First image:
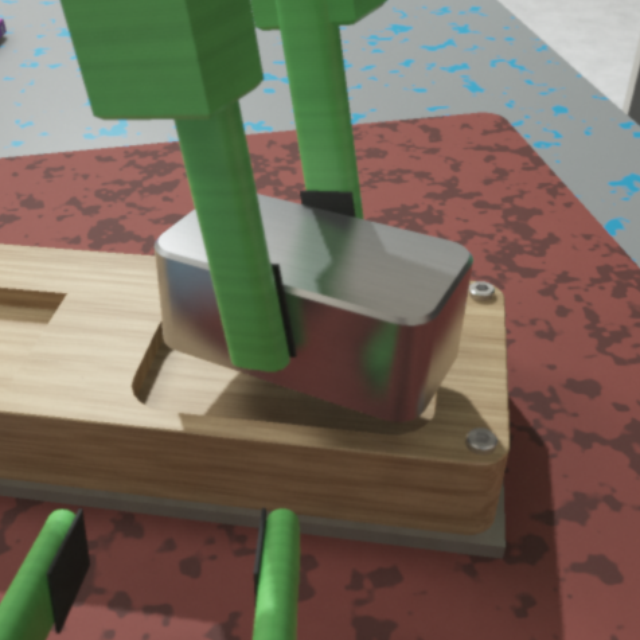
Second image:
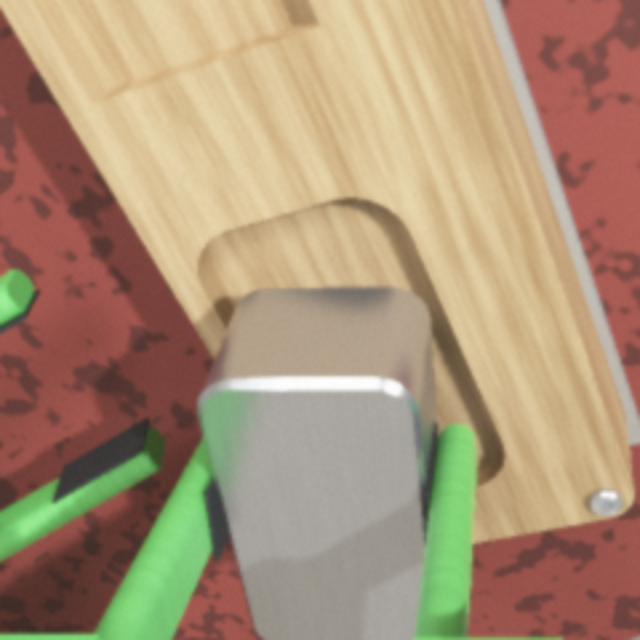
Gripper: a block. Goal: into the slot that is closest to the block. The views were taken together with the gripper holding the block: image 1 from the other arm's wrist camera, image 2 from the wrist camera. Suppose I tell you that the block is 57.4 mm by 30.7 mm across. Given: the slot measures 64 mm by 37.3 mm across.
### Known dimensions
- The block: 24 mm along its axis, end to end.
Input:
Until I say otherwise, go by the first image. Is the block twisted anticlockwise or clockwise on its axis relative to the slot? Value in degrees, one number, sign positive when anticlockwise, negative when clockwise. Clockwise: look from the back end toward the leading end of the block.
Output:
-17.4
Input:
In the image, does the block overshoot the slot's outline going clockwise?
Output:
Yes.
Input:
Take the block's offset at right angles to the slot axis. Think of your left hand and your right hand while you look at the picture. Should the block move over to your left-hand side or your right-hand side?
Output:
It should move over to the left-hand side.
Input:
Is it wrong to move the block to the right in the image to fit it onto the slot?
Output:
Yes
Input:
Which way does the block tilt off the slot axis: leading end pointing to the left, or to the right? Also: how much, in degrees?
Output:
left, 1.5°
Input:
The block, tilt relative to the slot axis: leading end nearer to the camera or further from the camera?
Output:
nearer
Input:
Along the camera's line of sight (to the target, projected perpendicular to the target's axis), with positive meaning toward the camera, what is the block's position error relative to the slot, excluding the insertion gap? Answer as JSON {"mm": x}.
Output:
{"mm": 4}
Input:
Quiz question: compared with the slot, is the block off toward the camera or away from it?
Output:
Toward it
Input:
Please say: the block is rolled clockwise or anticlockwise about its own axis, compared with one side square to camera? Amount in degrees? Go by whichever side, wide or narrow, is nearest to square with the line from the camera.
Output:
clockwise, 25.1°
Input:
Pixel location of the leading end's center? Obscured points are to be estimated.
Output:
(309,345)
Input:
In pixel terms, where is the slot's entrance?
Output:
(288,363)
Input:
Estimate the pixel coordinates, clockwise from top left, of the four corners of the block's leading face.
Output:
(158,345), (228,279), (460,346), (410,429)
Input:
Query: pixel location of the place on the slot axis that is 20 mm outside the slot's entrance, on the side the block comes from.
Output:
(286,287)
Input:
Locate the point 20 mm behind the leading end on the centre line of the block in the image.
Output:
(311,262)
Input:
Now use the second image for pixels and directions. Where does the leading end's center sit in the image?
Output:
(348,424)
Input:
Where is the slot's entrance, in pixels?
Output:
(359,370)
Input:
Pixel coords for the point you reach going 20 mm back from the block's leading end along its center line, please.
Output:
(330,514)
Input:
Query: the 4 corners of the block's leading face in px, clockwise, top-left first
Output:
(236,290), (422,287), (441,537), (287,536)
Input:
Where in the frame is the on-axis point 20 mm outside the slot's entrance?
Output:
(337,450)
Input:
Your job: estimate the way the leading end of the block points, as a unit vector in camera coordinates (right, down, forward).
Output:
[0.04, -0.55, 0.84]
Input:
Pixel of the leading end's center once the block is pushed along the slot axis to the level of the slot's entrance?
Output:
(356,395)
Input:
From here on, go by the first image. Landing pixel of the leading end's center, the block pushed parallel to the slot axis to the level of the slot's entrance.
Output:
(309,374)
